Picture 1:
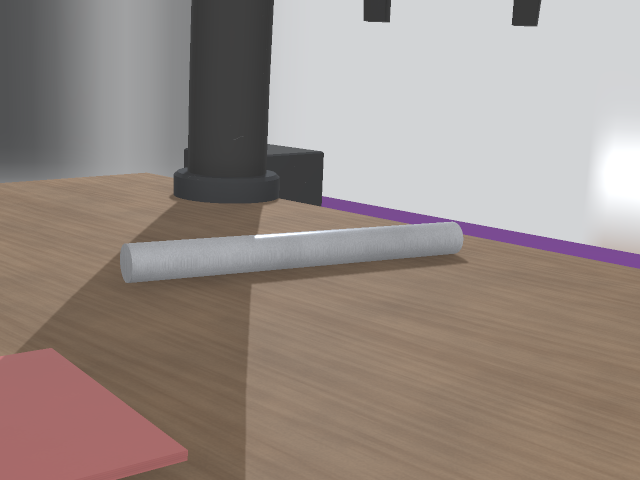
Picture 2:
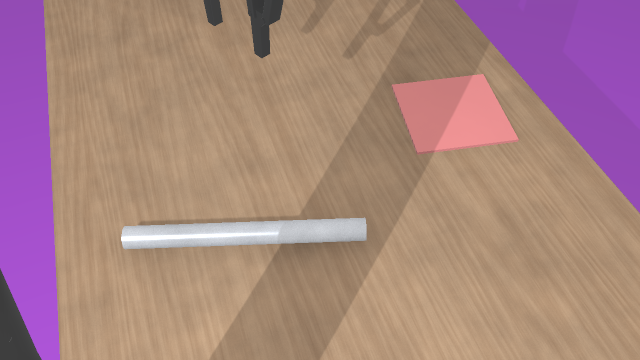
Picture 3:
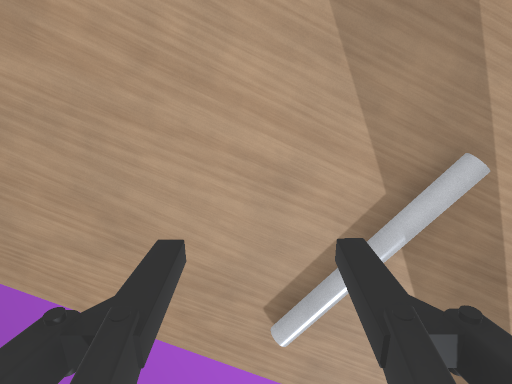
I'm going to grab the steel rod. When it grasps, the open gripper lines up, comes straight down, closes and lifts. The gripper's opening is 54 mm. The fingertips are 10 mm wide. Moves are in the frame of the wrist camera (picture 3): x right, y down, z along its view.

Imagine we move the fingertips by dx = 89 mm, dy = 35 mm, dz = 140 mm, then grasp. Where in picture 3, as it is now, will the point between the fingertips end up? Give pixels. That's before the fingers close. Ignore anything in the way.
(369, 262)

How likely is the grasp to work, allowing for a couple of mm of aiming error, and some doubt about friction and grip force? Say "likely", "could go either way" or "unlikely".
unlikely

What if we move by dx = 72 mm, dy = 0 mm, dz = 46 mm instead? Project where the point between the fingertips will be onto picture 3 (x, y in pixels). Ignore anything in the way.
(402, 233)

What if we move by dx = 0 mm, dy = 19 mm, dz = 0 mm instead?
(260, 304)

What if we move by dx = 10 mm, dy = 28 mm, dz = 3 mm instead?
(287, 325)

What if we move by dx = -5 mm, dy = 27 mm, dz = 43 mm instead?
(249, 288)
